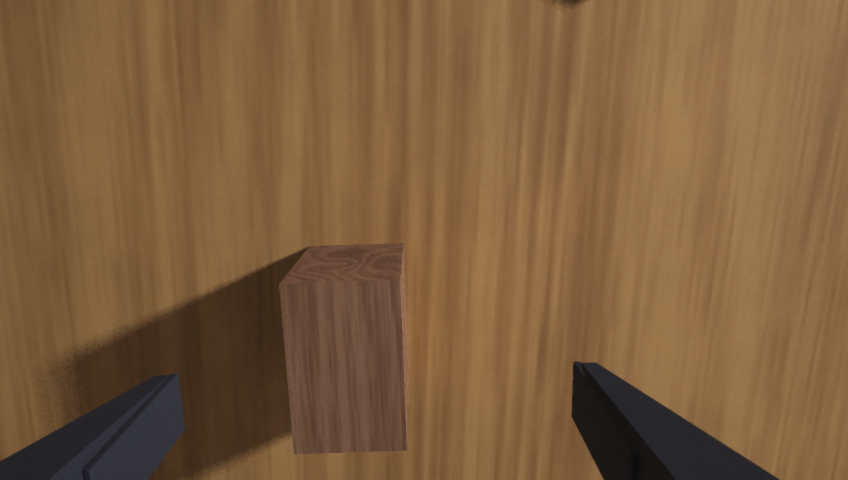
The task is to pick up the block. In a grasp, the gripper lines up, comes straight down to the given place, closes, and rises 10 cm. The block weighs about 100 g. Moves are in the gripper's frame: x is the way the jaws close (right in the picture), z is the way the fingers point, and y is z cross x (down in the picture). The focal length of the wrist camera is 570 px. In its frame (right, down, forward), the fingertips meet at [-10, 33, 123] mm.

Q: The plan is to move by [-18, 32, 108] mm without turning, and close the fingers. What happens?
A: It's held firmly, and lifts cleanly.
